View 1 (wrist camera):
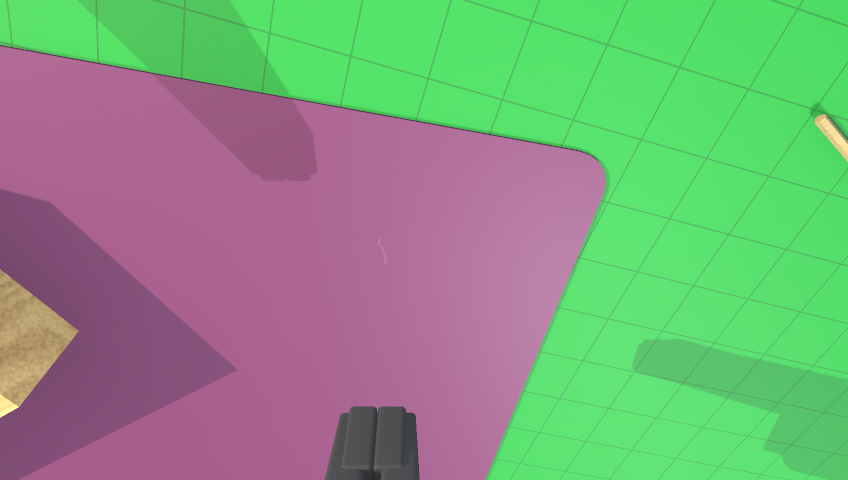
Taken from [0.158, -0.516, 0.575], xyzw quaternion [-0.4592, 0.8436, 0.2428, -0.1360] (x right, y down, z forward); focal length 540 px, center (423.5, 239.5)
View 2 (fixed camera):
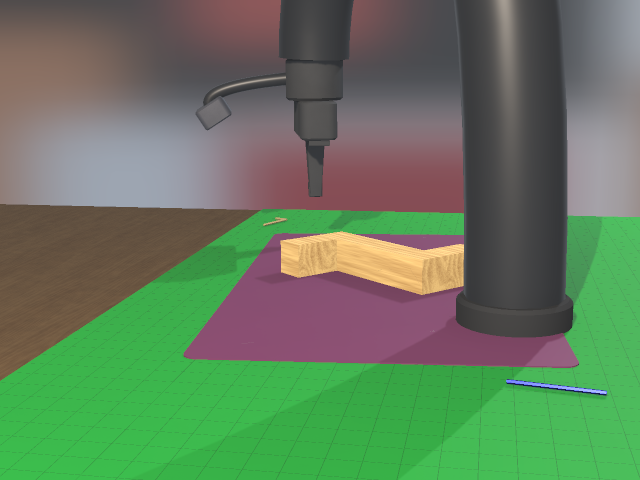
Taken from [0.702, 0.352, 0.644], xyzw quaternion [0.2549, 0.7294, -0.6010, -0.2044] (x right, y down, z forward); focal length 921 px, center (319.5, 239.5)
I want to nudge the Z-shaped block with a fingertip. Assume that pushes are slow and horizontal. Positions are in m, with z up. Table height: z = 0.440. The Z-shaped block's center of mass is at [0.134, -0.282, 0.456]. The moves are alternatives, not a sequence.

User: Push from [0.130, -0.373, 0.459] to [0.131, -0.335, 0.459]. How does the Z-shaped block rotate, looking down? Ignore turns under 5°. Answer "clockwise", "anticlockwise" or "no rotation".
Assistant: no rotation

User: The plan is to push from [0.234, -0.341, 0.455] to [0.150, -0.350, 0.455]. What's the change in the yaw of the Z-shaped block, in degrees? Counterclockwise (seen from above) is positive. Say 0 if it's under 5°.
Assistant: -22

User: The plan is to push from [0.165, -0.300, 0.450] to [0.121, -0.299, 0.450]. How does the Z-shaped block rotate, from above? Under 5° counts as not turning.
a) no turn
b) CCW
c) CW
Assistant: c

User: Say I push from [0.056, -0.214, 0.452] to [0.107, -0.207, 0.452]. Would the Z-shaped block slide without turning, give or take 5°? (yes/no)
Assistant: no

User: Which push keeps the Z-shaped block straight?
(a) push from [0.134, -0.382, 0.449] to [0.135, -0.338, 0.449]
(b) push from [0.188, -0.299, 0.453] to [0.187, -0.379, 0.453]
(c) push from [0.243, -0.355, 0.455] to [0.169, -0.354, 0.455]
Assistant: (a)
